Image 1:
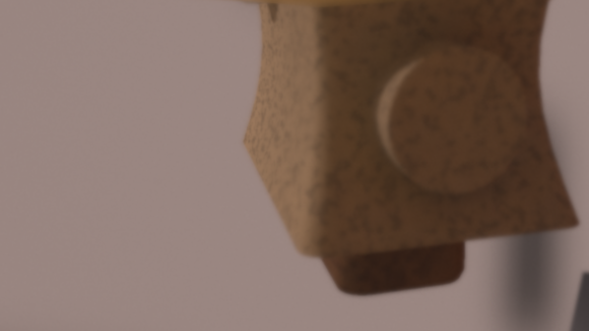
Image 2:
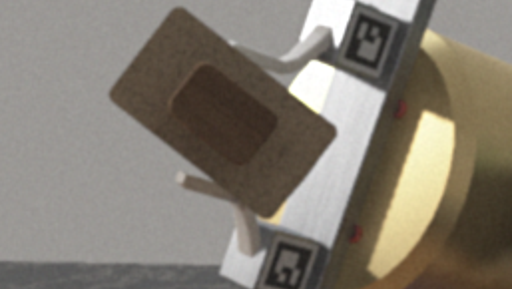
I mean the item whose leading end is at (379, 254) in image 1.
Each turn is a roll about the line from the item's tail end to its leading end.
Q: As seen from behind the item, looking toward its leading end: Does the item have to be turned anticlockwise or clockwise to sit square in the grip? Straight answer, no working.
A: Clockwise
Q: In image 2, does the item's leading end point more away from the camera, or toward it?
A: Toward
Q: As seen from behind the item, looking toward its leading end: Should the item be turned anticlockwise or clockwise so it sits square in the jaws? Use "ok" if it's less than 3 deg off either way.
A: Clockwise
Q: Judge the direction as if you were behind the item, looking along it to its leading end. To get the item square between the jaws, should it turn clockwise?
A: Yes
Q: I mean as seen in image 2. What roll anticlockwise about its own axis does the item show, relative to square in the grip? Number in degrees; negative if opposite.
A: -19
